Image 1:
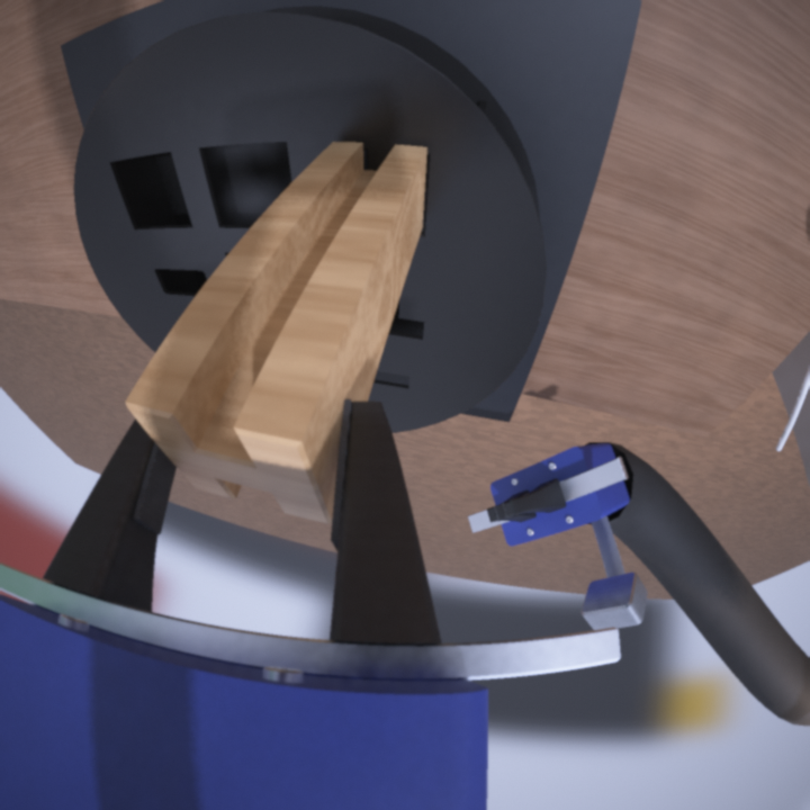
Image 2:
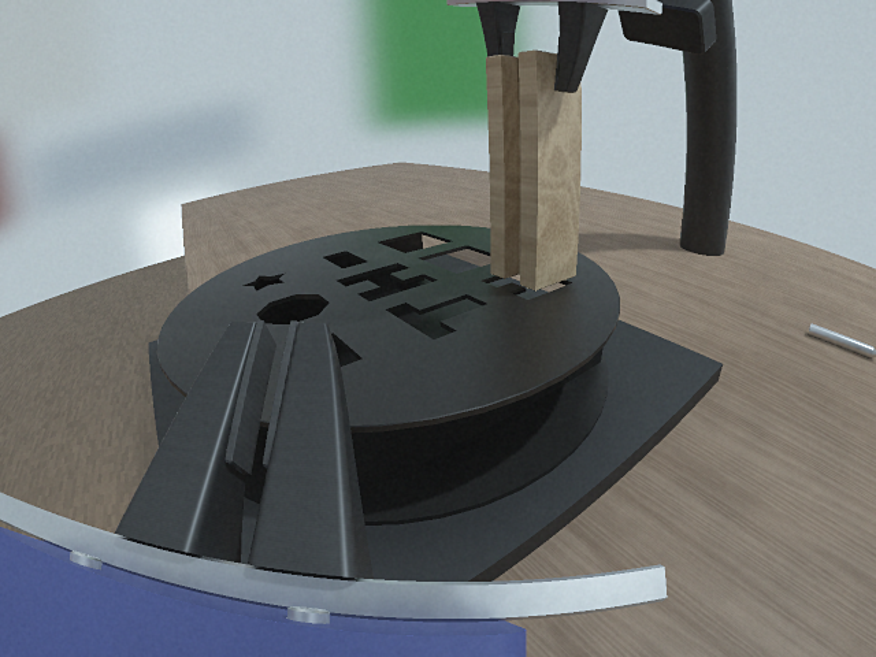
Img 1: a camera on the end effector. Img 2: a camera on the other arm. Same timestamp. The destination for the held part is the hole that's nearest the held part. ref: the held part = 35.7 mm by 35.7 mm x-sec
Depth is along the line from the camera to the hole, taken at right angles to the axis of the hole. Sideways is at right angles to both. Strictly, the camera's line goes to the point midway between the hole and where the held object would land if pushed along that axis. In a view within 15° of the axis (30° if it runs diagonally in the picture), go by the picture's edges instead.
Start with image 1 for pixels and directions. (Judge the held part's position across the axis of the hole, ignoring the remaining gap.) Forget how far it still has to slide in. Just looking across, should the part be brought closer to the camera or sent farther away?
farther away
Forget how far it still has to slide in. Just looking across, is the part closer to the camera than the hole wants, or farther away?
closer
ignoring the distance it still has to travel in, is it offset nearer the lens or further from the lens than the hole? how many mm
nearer the lens, 4.7 mm
